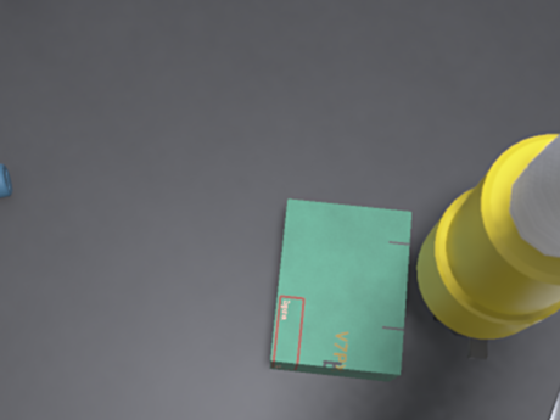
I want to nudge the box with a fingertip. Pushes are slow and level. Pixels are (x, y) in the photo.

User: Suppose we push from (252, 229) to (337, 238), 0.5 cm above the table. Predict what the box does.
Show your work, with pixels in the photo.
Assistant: In the photo, it goes mostly right.
The center of mass is at (339, 292). Projected to the push's height, it's at (336, 297).
The push's line passes above the center of mass.
Pushing right, above the center of mass, turns it clockwise.
Answer: It slides, and turns clockwise by about 30° (seen from above).
